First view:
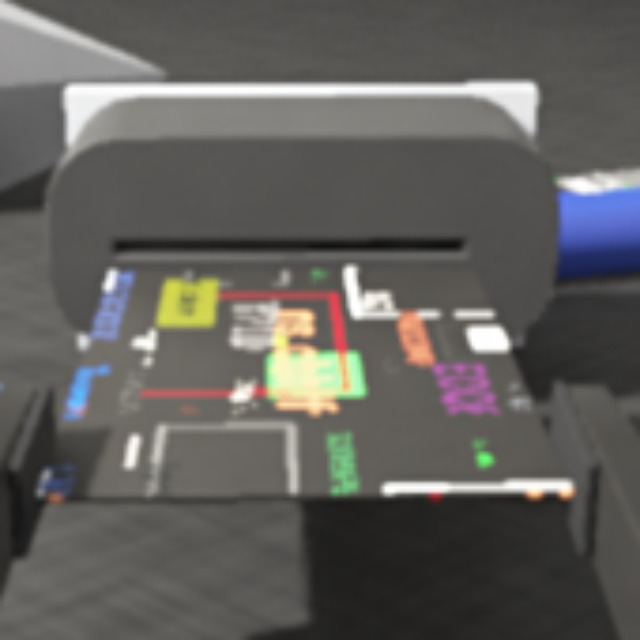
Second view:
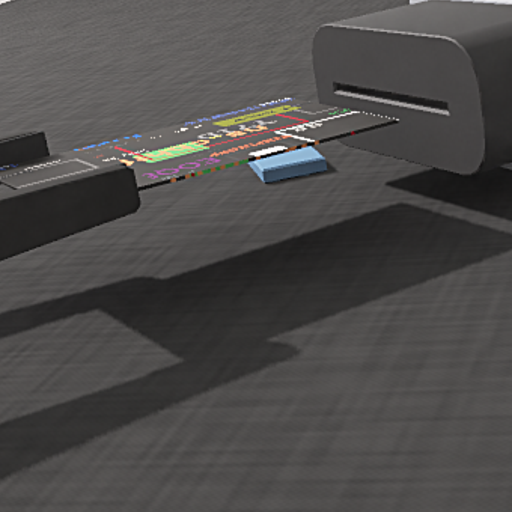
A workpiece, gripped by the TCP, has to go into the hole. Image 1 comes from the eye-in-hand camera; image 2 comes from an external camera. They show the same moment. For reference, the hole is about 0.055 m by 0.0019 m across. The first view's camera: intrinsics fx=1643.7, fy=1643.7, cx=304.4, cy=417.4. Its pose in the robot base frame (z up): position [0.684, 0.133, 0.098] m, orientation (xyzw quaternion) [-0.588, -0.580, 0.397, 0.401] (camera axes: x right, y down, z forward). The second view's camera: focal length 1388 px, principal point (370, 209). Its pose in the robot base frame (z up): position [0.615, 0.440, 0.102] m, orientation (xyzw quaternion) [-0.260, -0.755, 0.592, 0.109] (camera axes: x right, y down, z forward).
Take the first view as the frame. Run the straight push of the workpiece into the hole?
Yes. It's lined up and straight, so push it straight in.
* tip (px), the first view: (292, 272)
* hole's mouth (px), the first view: (290, 248)
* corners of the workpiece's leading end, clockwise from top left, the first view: (121, 271), (463, 268), (463, 274), (121, 277)
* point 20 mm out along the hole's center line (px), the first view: (290, 285)
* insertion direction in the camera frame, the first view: [-0.01, -0.36, 0.93]
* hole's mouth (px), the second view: (387, 97)
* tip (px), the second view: (341, 109)
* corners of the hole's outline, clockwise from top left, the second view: (334, 84), (445, 104), (446, 111), (335, 91)
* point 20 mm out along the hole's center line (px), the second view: (321, 115)
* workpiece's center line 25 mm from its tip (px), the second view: (255, 130)
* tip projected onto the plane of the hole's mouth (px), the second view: (387, 96)
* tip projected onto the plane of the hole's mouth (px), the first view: (292, 247)
